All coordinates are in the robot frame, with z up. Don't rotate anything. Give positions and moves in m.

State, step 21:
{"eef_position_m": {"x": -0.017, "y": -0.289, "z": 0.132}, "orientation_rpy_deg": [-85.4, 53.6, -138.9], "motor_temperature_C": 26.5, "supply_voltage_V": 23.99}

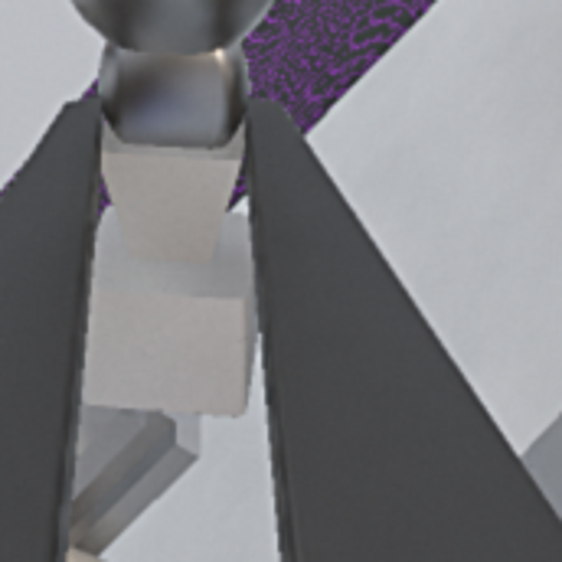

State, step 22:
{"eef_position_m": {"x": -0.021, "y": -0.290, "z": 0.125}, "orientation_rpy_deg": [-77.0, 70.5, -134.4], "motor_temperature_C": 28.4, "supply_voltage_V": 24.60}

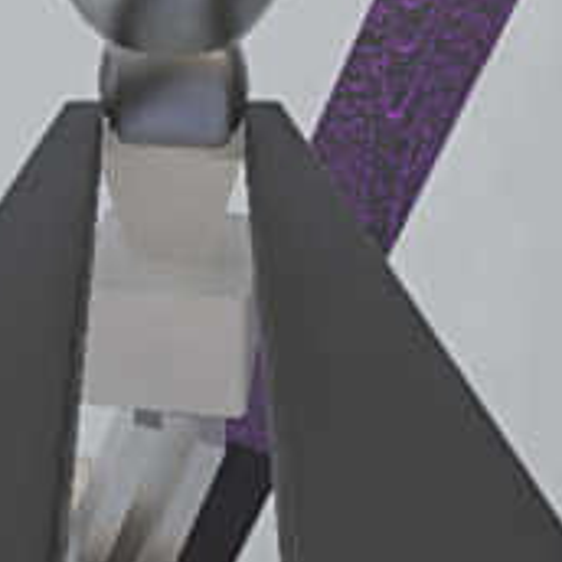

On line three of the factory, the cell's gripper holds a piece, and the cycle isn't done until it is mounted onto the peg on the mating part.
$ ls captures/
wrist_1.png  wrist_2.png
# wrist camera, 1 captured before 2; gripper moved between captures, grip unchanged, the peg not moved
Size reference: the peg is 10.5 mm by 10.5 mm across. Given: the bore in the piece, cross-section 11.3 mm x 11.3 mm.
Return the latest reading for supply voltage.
24.60 V

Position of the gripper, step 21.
{"x": -0.017, "y": -0.289, "z": 0.132}
